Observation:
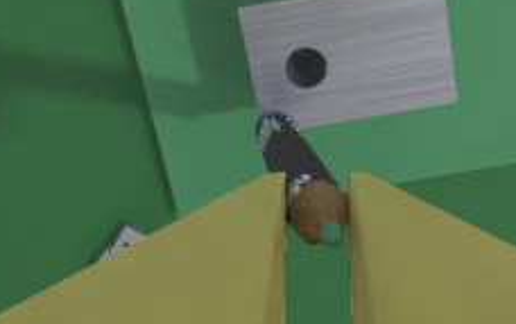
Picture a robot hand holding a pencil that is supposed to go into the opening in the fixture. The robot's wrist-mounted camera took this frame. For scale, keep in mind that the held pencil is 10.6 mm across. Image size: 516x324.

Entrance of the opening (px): (306, 68)
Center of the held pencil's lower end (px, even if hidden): (275, 129)
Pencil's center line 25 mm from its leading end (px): (281, 140)
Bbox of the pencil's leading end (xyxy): [258, 113, 291, 145]
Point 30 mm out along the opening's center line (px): (307, 107)
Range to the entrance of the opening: 27.0 cm
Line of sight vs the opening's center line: 18°
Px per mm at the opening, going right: 3.8
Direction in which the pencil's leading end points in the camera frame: [-0.12, -0.18, 0.98]
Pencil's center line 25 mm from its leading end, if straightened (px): (273, 168)
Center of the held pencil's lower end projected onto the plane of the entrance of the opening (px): (275, 113)
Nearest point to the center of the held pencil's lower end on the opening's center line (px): (306, 82)
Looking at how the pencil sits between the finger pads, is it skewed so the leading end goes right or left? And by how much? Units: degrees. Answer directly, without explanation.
5° left
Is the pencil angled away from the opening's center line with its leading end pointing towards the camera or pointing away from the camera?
Away
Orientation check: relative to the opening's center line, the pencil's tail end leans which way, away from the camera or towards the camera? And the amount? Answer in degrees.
16° towards
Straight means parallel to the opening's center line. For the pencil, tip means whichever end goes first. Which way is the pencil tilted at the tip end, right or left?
Left
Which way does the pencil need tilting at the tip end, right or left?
Right
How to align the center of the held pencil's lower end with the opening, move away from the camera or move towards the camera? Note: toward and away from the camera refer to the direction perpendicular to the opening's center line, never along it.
Towards
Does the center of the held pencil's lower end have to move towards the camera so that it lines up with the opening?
Yes
